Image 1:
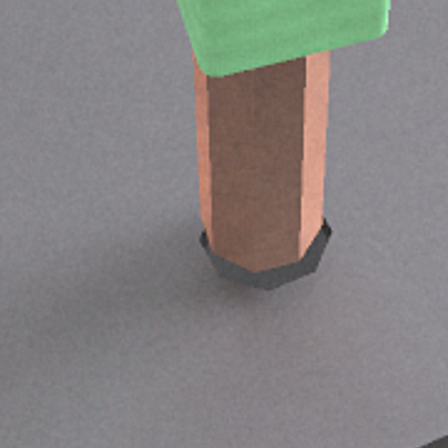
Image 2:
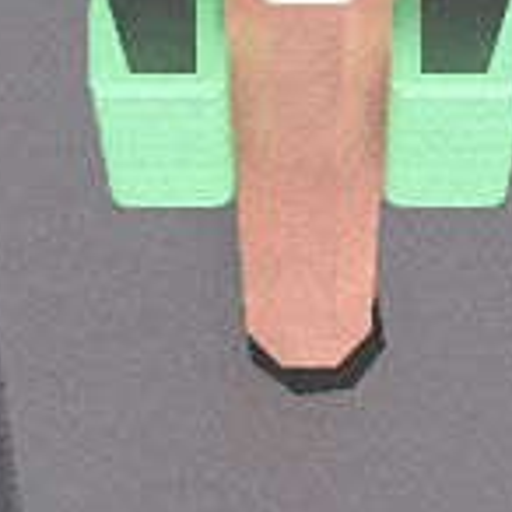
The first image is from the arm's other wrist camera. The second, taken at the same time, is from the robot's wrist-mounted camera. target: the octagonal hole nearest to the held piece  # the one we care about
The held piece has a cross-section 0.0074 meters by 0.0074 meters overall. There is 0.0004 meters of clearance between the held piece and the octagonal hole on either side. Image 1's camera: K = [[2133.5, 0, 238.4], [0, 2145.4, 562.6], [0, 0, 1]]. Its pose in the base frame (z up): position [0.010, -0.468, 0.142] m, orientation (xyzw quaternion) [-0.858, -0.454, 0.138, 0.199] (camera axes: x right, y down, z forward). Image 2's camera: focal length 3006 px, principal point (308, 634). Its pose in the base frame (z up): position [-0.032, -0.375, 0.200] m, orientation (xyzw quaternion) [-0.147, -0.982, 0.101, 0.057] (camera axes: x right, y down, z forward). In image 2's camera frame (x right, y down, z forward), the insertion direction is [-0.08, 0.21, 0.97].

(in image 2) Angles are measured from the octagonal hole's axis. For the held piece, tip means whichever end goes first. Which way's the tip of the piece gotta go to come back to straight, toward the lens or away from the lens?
Toward

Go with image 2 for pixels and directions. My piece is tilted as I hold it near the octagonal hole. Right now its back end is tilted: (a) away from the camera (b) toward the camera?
b

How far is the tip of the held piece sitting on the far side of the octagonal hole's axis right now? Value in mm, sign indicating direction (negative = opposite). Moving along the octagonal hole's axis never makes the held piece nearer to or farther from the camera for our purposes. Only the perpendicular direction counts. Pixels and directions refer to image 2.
0.2

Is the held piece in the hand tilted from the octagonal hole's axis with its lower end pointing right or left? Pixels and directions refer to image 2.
Right

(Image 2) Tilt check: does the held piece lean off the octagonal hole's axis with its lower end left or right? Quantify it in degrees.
Right, 4°

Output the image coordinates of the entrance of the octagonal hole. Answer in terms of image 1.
(265, 235)

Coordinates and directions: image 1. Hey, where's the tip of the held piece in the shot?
(260, 224)

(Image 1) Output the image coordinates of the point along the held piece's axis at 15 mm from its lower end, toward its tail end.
(261, 85)

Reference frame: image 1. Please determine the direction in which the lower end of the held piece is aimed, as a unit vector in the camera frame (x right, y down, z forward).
[0.01, 0.40, 0.92]

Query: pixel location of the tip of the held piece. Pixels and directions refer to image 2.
(308, 310)

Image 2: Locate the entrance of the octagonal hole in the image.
(314, 327)

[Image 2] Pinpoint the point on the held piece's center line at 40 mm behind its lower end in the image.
(308, 57)

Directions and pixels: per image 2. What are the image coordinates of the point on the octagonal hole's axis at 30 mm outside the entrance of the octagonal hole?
(365, 142)

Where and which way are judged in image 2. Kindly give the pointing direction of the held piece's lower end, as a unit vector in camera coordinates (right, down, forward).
[0.00, 0.19, 0.98]

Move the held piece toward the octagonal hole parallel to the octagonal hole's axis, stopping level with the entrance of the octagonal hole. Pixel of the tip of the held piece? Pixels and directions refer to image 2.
(305, 321)

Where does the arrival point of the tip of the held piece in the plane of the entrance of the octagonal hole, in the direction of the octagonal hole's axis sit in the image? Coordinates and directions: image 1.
(262, 243)

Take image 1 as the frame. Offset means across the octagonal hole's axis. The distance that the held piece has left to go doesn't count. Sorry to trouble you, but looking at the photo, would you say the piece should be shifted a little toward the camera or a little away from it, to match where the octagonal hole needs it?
away

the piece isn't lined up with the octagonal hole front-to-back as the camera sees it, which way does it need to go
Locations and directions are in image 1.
back, away from the camera
